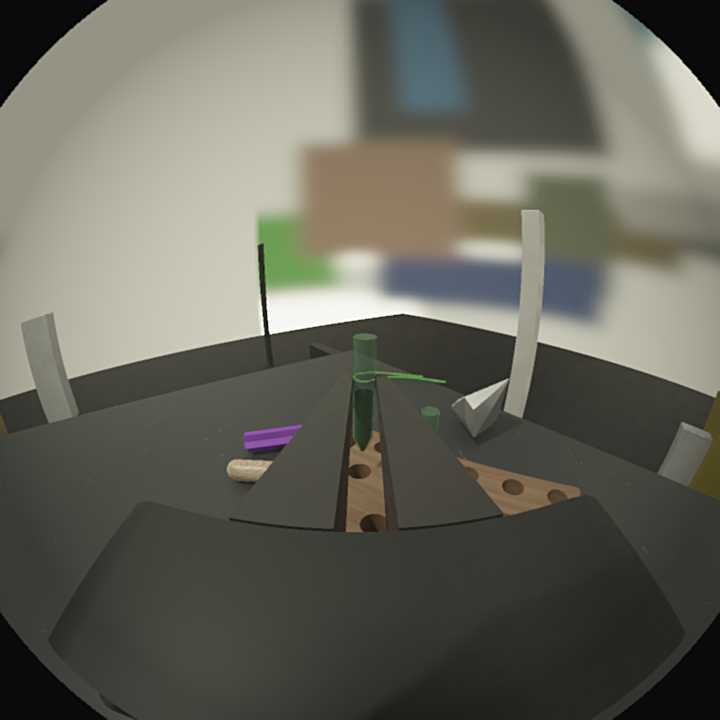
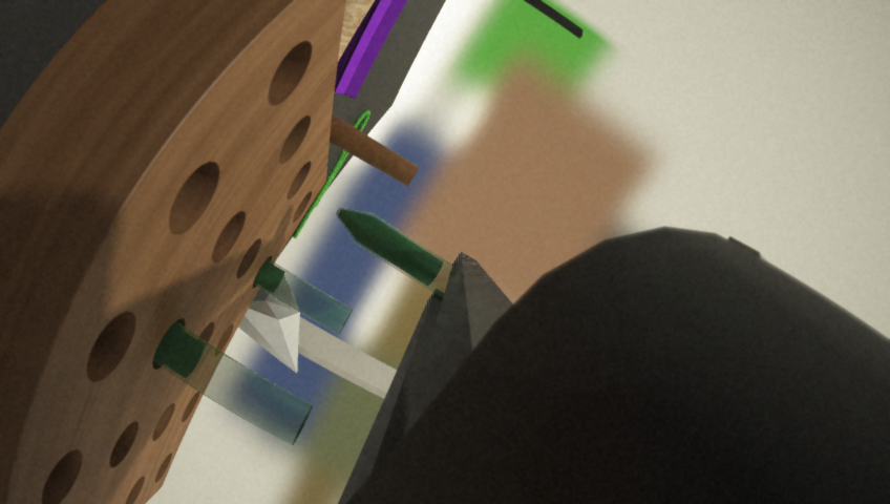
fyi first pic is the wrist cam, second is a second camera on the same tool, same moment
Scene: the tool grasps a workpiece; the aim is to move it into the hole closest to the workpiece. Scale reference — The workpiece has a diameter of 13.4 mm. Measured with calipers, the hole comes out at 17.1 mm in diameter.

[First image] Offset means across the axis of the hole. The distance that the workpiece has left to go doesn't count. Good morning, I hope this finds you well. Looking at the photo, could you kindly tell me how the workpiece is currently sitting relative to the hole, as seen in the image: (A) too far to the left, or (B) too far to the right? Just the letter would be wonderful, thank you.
B
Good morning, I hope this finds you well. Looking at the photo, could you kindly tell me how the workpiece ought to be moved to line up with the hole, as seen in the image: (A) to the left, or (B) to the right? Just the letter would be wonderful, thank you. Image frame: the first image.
A
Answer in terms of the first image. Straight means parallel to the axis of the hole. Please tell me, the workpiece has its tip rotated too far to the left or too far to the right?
Too far to the left.
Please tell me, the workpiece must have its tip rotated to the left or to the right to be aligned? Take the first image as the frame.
To the right.
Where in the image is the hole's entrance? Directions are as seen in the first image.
(359, 471)
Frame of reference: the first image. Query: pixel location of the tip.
(362, 450)
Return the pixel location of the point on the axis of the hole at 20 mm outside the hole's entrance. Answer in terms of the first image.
(358, 450)
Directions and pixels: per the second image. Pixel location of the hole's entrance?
(299, 180)
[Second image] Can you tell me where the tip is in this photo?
(338, 211)
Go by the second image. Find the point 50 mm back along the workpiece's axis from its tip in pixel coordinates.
(445, 280)
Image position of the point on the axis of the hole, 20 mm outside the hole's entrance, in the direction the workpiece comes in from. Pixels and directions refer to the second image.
(342, 206)
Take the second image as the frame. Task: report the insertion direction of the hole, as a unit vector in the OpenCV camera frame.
[-0.85, -0.50, -0.16]
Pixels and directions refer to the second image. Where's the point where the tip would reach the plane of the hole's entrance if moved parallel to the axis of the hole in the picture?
(296, 186)
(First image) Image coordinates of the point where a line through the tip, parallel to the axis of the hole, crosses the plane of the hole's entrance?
(362, 471)
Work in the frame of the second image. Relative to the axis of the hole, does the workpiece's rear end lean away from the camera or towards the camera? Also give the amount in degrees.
towards, 1 deg
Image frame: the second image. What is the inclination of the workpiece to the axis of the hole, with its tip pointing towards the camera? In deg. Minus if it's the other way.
-1
